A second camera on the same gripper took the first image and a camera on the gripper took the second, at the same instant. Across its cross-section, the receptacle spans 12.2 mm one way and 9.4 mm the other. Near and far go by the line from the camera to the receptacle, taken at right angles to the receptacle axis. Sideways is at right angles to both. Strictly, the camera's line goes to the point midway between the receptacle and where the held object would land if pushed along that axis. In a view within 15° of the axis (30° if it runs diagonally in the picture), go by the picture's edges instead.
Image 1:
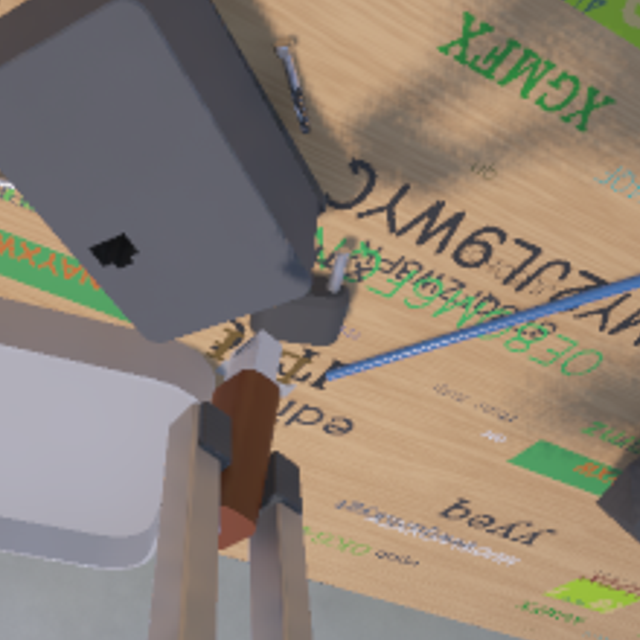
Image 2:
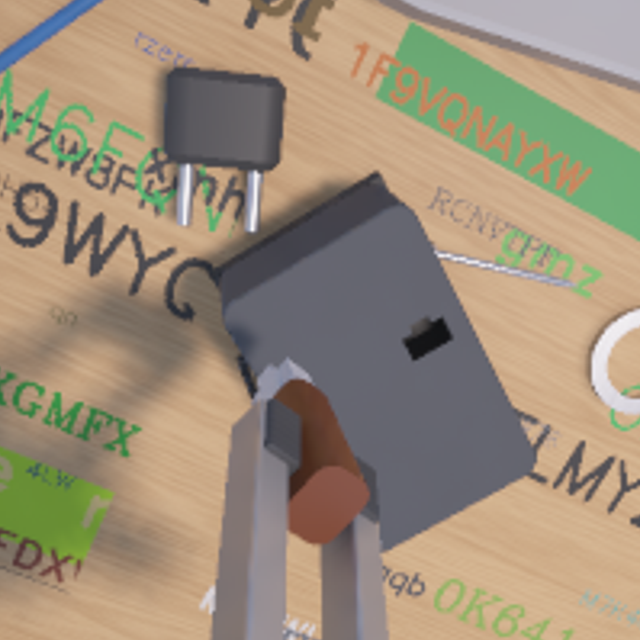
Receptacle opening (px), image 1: [113, 250]
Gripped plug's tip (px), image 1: [256, 348]
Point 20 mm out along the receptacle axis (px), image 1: [98, 302]
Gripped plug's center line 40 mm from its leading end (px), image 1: [228, 475]
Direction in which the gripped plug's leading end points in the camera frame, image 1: [0.17, -0.77, 0.62]
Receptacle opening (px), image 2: [428, 339]
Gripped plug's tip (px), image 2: [281, 384]
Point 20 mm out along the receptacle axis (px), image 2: [447, 364]
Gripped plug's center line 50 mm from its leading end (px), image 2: [321, 495]
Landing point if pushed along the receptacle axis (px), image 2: [270, 342]
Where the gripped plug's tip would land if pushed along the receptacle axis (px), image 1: [268, 264]
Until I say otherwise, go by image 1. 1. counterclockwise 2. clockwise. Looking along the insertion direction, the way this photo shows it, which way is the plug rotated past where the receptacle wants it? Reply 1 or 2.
1
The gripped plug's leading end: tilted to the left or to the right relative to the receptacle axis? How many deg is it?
Right, 4°
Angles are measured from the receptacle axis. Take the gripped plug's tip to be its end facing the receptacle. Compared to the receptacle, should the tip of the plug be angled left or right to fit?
Left.
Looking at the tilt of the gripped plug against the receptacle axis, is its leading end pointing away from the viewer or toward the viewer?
Away
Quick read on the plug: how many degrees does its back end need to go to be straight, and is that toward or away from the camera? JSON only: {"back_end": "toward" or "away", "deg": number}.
{"back_end": "away", "deg": 3}
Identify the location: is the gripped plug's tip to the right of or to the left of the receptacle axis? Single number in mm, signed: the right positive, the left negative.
40.8
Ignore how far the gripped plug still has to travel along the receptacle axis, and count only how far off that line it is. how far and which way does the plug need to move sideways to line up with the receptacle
40.8 mm left
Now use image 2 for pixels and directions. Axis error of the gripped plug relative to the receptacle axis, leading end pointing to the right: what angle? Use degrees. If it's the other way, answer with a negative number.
-1
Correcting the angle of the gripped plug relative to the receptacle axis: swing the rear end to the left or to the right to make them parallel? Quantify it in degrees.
Left, 1°
